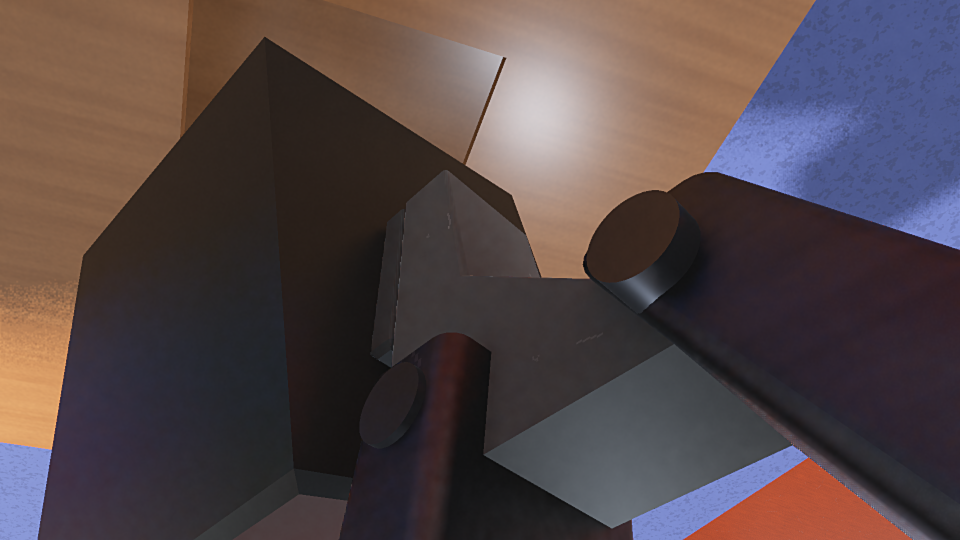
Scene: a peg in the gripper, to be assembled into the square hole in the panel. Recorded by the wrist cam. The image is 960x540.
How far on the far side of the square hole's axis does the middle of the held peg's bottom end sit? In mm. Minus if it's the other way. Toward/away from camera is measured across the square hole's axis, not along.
0.1
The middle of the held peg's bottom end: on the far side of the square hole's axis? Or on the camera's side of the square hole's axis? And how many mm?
0.1 mm to the far side
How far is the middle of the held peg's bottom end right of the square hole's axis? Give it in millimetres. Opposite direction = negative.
-0.2
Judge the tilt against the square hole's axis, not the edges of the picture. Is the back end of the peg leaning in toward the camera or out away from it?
away
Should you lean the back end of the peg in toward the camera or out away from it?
toward
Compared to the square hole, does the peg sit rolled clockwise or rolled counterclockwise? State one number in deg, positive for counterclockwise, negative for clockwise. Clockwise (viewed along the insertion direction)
-27
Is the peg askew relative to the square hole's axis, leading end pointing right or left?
Left
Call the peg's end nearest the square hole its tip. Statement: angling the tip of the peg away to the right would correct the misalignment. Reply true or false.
true
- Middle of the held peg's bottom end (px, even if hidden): [307, 218]
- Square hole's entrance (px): [328, 143]
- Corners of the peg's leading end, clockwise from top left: [267, 43], [499, 191], [333, 328], [96, 247]
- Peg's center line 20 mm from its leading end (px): [322, 359]
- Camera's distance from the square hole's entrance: 9.9 cm
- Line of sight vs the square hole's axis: 32°
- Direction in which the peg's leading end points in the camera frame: [-0.23, -0.77, 0.60]
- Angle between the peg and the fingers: 16°
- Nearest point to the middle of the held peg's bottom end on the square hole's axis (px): [309, 217]
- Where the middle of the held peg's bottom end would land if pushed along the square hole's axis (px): [326, 143]
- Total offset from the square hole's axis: 0.2 mm
